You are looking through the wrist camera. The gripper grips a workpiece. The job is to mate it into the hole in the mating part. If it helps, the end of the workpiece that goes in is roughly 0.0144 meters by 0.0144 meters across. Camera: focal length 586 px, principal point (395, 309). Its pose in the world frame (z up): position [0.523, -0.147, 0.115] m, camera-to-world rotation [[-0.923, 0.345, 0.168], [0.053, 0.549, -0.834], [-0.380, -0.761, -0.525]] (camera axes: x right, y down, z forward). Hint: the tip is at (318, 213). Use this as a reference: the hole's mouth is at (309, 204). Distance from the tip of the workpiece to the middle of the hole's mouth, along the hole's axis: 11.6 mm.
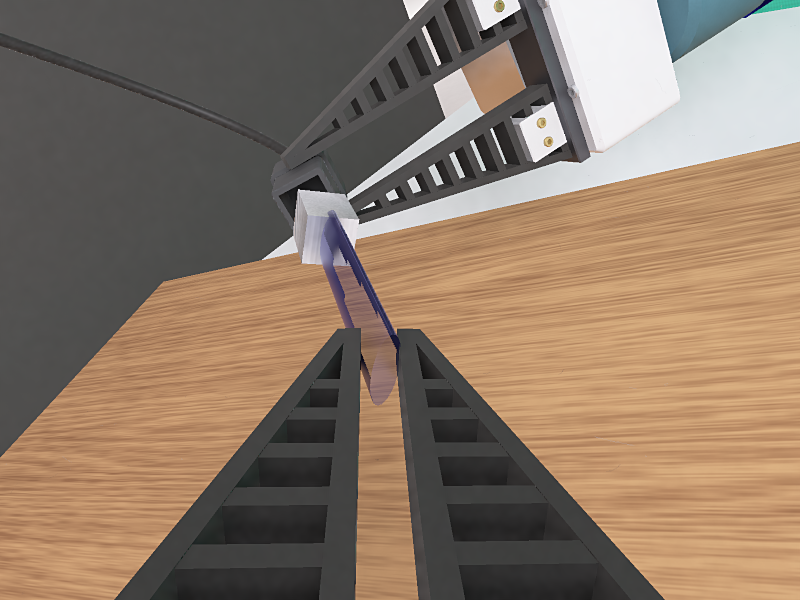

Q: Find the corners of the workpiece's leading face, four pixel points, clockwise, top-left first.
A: (298, 190), (342, 194), (336, 235), (293, 232)
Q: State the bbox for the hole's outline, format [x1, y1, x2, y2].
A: [278, 174, 339, 233]
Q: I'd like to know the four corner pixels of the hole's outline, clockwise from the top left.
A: (278, 195), (318, 174), (339, 213), (301, 233)
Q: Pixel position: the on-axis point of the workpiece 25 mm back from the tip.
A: (332, 245)
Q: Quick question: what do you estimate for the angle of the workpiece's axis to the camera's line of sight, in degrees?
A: 23
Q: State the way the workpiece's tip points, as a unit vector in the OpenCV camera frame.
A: [-0.26, -0.50, 0.83]
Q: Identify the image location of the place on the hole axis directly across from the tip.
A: (309, 214)
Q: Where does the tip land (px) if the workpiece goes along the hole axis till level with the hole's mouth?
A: (317, 203)
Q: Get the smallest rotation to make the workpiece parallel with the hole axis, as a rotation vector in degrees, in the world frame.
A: [8, 2, -5]
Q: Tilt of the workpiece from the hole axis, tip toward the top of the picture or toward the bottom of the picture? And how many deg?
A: 6° up
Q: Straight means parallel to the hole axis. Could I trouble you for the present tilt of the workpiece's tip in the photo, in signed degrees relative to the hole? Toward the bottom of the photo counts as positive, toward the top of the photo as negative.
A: -6°
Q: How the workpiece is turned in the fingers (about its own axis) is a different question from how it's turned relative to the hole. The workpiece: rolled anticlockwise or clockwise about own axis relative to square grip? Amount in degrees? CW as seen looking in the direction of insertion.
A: 9° clockwise
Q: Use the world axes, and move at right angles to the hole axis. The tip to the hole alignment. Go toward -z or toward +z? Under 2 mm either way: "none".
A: none
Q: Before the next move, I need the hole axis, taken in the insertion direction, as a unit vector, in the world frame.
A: [0.13, -0.99, -0.10]
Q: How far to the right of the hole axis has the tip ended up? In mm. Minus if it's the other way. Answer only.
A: 3
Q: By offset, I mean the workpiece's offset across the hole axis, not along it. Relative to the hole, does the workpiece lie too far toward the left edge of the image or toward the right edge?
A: It lies too far toward the right edge.
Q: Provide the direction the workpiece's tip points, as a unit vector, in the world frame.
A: [0.21, -0.98, 0.04]
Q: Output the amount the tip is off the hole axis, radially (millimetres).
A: 3
